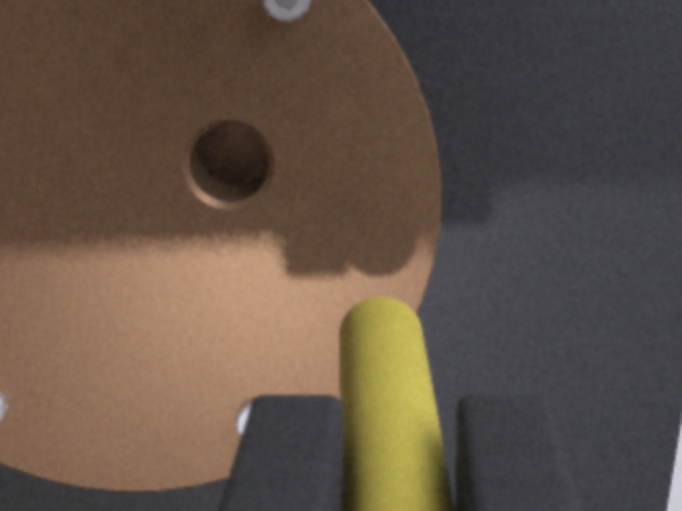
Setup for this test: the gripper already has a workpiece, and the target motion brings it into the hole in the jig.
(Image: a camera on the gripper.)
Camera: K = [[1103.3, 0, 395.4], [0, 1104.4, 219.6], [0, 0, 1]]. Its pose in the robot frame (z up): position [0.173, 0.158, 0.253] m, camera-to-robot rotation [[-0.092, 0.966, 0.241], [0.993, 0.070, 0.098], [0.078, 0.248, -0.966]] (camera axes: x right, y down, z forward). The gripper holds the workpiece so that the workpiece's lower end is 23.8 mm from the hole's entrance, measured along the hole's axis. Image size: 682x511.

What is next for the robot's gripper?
Swing the workpiece's tail end 4° toward the top of the picture, pivoting on its tip. Move the workpiece 20.8 mm to the left and 18.4 mm toward the top of the picture. Then push it straight in.
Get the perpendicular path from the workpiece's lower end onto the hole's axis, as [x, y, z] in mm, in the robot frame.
[-16.4, -22.4, 0.0]
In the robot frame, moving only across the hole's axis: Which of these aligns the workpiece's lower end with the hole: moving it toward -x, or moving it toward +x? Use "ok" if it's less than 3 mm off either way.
-x
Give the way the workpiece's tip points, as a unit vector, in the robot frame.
[-0.07, 0.02, -1.00]
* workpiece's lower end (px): (380, 335)
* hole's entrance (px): (229, 165)
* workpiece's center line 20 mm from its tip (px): (387, 407)
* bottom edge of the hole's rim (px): (230, 203)
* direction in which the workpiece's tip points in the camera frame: [-0.05, -0.32, 0.95]
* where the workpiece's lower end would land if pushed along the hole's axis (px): (370, 280)
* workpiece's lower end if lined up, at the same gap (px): (216, 202)
